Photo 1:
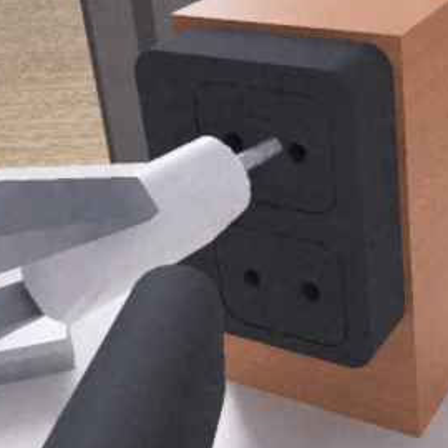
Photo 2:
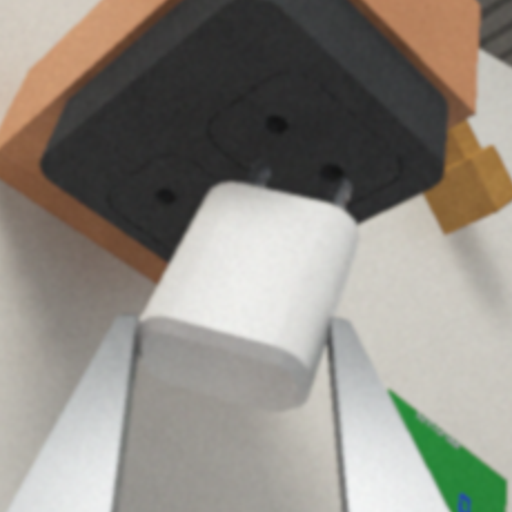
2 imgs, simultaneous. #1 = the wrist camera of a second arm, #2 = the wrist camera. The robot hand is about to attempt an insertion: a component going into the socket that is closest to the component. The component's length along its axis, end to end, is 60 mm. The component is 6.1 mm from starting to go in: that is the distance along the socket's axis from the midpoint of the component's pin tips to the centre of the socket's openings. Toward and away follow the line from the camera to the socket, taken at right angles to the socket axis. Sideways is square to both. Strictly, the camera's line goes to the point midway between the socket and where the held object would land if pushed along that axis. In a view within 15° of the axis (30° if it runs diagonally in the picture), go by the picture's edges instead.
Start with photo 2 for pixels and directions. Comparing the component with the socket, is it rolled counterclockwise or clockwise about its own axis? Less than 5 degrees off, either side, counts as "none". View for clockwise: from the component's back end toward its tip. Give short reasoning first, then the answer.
Across its tip, its midline runs from (254, 164) to (352, 187)
Matched to the socket, that would run from (269, 140) to (335, 210)
So it's rolled about 43° counterclockwise
Answer: counterclockwise

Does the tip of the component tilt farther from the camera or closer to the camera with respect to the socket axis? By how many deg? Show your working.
If it were straight, the component would be seen about 47° from end-on
It's seen about 41° from end-on
Its back end leans 47 - 41 = 6° closer to the camera, so its tip points farther from the camera
Answer: 6 degrees farther

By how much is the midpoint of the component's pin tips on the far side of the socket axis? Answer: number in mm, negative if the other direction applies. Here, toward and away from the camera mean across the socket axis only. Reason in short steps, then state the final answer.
Photo 2: tip at (303, 175), socket at (304, 150)
Photo 1: tip at (257, 163), socket at (263, 148)
Let g be the gap along the axis, d the offset away from photo 2's camera, and s the offset to the right in photo 2
s ≈ 0.8 mm
In photo 2 it looks 5.8 mm out along the axis: 0.71 g + 0.71 d = 5.8
In photo 1 it looks 2.1 mm across the axis (down is positive): 1.0 d - 0.01 s = 2.1
Solving: g = 6.1 mm, d = 2.1 mm
Answer: +2.1

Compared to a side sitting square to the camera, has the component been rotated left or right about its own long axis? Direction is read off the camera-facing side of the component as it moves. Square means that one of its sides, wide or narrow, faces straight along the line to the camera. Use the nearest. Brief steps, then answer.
Across its tip, its midline runs from (254, 164) to (352, 187)
Square to the camera, that would run from (256, 155) to (349, 195)
So it's rolled about 13° left
Answer: left

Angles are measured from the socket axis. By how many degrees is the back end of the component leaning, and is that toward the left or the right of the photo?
8°, toward the left.

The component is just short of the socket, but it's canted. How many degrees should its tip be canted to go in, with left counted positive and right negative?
+8°
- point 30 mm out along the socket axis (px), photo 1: (193, 200)
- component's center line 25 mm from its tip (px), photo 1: (183, 203)
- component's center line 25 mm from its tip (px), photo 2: (272, 247)
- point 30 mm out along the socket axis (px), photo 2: (284, 249)
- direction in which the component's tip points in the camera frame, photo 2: [0.31, -0.67, 0.67]
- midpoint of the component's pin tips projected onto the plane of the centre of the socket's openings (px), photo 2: (306, 157)
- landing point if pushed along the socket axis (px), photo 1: (270, 153)
